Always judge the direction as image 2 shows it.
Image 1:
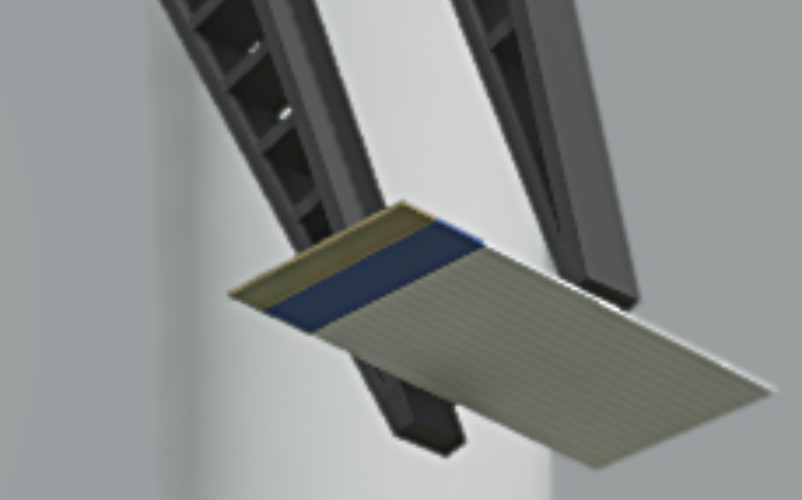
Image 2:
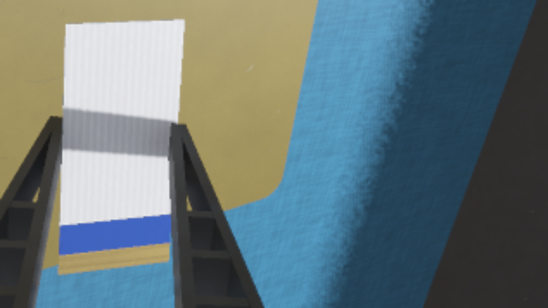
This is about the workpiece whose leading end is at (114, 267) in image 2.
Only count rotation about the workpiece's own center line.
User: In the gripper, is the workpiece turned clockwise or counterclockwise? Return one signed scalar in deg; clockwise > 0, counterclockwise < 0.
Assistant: -15

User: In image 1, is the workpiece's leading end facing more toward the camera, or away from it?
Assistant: Toward
